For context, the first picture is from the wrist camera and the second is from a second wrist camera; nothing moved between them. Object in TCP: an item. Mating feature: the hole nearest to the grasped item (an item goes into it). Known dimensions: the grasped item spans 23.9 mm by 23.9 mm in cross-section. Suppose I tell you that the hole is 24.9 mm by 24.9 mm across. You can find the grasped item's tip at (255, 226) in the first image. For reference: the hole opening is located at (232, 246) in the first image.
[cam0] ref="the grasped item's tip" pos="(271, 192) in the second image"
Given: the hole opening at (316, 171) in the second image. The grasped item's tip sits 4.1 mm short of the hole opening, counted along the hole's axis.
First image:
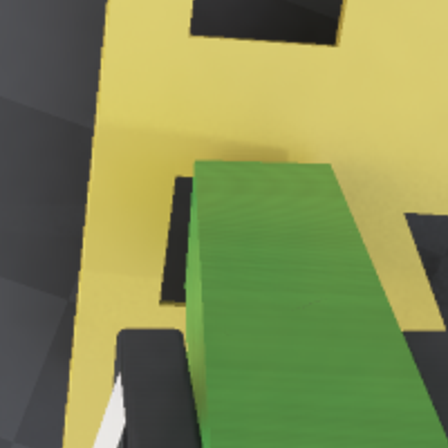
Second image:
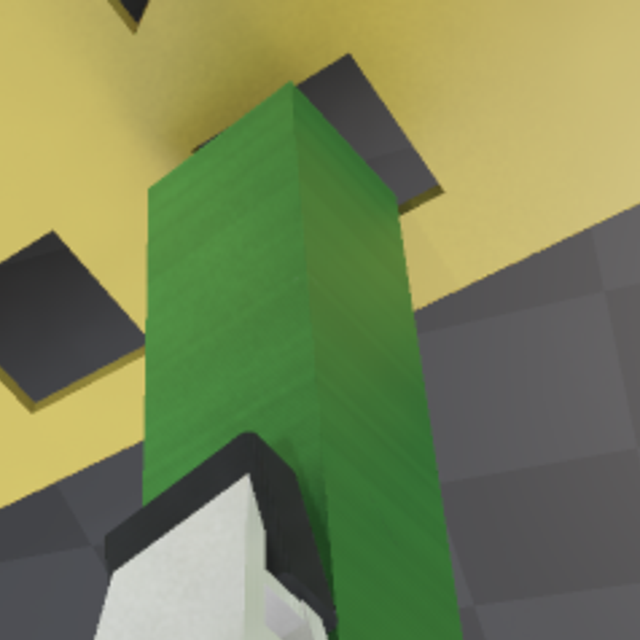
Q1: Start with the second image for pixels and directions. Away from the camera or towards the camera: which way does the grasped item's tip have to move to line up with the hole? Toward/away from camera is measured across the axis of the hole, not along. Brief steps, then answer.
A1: The second image: tip at (271, 192), hole at (316, 171)
The first image: tip at (255, 226), hole at (232, 246)
Let g be the gap along the axis, d the offset away from the second image's camera, and s the offset to the right in the second image
s ≈ -5.7 mm
In the second image it looks 3.0 mm out along the axis: 0.54 g + 0.84 d + 0.02 s = 3.0
In the first image it looks -0.9 mm out along the axis: 0.3 g - 0.93 d + 0.2 s = -0.9
Solving: g = 4.1 mm, d = 1.1 mm
Answer: Towards
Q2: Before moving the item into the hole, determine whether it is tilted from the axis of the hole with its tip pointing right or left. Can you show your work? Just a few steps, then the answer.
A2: Tip at (271, 192)
30 mm back along its center line: (280, 336)
If it were straight, that would be at (249, 329)
The difference has a component of 31.8 px right
At about 8.09 px/mm, that's 31.8 / 8.09 = 3.9 mm
Its back end leans asin(3.9 / 30) = 7° that way, so its tip points left
Answer: Left
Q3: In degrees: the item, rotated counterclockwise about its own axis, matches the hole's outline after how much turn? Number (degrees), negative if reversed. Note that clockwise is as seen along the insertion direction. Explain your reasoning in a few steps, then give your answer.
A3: Across its tip, its midline runs from (202, 240) to (344, 139)
Matched to the hole, that would run from (199, 237) to (348, 143)
So it's rolled about 4° counterclockwise
Answer: -4
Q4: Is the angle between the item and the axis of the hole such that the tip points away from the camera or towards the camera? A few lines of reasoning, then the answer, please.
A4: Tip at (271, 192)
30 mm back along its center line: (280, 336)
If it were straight, that would be at (249, 329)
The difference has a component of 5.9 px away from the camera
At about 6.39 px/mm, that's 5.9 / 6.39 = 0.9 mm
Its back end leans asin(0.9 / 30) = 2° that way, so its tip points towards the camera
Answer: Towards
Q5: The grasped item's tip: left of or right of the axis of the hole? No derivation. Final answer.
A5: Left
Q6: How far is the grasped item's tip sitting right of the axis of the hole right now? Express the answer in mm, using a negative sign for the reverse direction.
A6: -5.7
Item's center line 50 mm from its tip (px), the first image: (275, 331)
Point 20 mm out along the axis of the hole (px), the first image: (251, 276)
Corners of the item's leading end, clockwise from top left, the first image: (194, 159), (330, 163), (314, 290), (185, 284)
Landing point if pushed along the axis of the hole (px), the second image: (273, 175)
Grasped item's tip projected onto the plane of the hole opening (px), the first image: (251, 220)
